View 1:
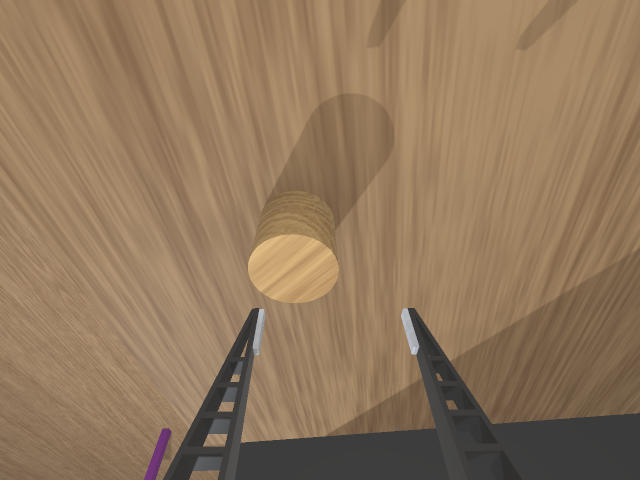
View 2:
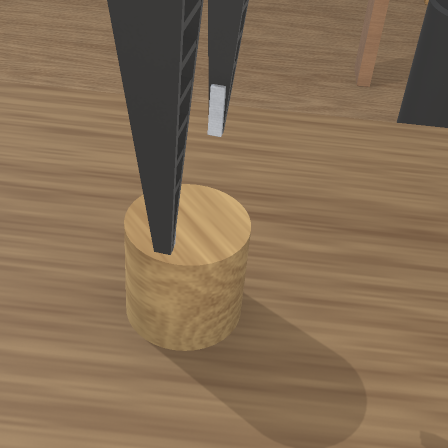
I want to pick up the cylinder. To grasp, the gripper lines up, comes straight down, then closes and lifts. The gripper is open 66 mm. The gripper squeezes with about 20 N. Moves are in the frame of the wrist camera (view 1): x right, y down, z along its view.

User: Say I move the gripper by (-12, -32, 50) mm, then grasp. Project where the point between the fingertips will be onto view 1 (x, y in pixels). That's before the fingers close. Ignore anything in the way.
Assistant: (311, 243)

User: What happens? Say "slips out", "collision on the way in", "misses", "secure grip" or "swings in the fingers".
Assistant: collision on the way in

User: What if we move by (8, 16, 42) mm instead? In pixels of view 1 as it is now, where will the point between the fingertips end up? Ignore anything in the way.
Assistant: (344, 322)

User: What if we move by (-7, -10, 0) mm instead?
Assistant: (319, 290)
